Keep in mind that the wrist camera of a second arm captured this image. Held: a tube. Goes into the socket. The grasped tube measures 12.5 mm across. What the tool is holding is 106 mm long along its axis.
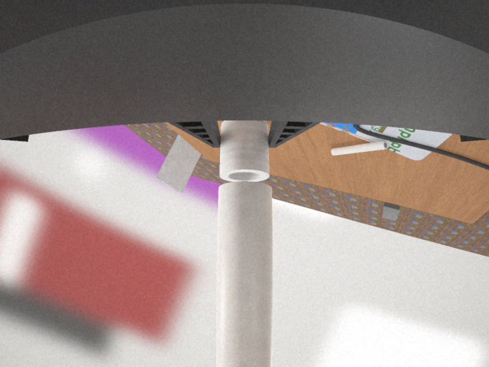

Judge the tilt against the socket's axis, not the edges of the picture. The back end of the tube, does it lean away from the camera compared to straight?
No

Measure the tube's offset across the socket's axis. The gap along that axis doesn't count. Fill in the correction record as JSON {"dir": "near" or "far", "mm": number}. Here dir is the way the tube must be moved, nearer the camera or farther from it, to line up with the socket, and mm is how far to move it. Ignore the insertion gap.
{"dir": "far", "mm": 54.4}

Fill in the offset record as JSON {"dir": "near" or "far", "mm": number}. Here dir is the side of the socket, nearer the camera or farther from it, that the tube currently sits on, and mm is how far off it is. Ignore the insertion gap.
{"dir": "near", "mm": 54.4}
